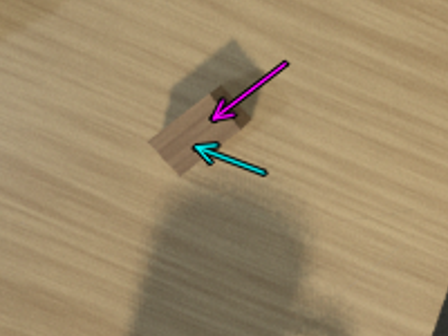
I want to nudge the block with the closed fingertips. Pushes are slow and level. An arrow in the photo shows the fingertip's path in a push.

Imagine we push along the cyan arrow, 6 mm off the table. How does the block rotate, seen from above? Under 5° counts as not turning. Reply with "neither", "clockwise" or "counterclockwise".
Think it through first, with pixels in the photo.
The push goes from (264, 172) to (196, 147).
In the photo, it goes mostly left.
The center of mass is at (200, 130).
The push's line passes below the center of mass.
Pushing left, below the center of mass, turns it clockwise.
Answer: clockwise
